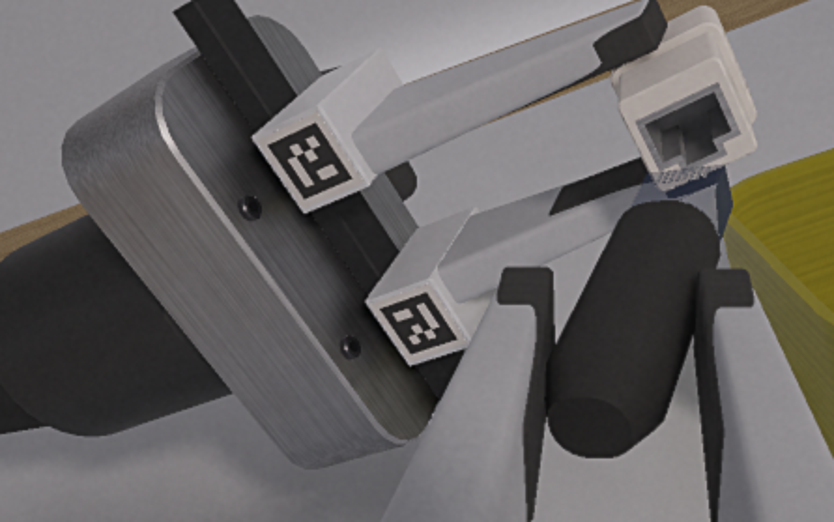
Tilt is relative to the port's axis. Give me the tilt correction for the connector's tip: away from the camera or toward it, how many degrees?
Away from the camera, 5°
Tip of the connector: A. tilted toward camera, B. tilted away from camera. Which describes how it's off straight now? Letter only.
A
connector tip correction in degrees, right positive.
-15
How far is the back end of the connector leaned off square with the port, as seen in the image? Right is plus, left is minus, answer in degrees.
-15°
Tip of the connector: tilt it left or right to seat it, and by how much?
Left by 15°
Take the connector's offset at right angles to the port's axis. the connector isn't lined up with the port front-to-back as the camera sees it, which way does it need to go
forward, toward the camera
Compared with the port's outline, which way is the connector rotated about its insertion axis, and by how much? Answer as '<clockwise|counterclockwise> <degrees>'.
clockwise 12
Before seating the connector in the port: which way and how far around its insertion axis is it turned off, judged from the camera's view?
clockwise 12°
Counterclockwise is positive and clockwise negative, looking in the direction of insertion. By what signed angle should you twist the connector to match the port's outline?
+12°
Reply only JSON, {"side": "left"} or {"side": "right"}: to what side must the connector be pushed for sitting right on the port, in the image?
{"side": "right"}
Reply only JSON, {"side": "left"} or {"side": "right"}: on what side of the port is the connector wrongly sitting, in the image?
{"side": "left"}
